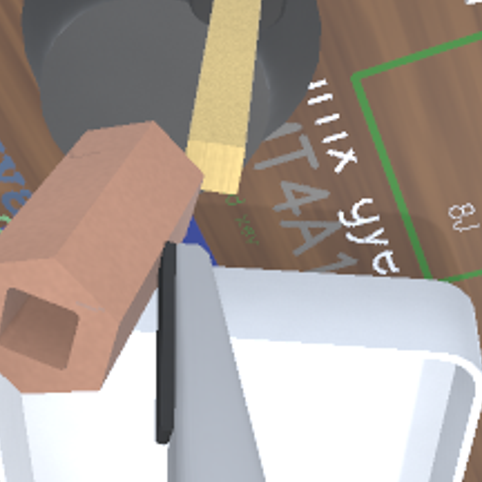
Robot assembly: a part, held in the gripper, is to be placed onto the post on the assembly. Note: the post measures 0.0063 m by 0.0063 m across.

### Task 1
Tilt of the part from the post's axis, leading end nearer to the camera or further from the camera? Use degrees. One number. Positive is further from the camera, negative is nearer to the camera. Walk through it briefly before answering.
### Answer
Leading end at (137, 182)
20 mm back along its center line: (74, 275)
If it were straight, that would be at (109, 302)
The difference has a component of 16.9 px nearer to the camera
At about 7.9 px/mm, that's 16.9 / 7.9 = 2.1 mm
Its tail end leans asin(2.1 / 20) = 6° that way, so its leading end points further from the camera
So: 6

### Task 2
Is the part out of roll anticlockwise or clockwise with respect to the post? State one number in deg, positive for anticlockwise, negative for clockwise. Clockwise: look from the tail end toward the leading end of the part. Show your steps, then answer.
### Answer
Across its leading end, its midline runs from (80, 160) to (195, 204)
Matched to the post, that would run from (79, 167) to (197, 197)
So it's rolled about 7° clockwise
So: -7

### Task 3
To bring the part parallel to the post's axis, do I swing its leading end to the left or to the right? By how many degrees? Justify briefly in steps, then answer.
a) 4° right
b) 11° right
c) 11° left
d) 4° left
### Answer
Leading end at (137, 182)
20 mm back along its center line: (74, 275)
If it were straight, that would be at (109, 302)
The difference has a component of 38.7 px to the left
At about 10.55 px/mm, that's 38.7 / 10.55 = 3.7 mm
Its tail end leans asin(3.7 / 20) = 11° that way, so its leading end points to the right
So: c

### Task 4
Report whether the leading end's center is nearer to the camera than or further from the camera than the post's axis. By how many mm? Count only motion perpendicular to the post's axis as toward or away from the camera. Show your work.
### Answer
Leading end at (137, 182), post at (212, 167)
Gap along the axis ≈ 3.8 mm
Pushed straight on, it lands at (142, 163)
Its miss has a component of 8.7 px further from the camera
Scale that way ≈ 7.49 px/mm
Offset = 8.7 / 7.49 = 1.2 mm
So: Further, 1.2 mm

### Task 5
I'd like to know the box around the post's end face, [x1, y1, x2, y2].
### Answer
[181, 139, 245, 195]

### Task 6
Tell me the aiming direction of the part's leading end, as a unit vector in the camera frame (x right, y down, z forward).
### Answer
[0.31, -0.53, 0.79]

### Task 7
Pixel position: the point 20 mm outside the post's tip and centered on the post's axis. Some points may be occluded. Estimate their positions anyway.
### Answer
(195, 283)

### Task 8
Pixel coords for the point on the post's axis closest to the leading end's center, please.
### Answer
(209, 187)
